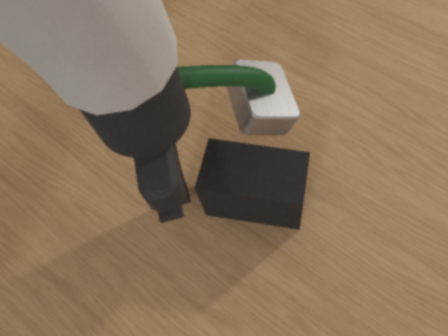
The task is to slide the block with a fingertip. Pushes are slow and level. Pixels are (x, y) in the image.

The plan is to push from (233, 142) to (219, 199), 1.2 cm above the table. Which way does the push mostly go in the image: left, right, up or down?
down

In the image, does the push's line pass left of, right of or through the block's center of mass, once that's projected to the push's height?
Left of it

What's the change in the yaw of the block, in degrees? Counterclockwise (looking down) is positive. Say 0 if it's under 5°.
51
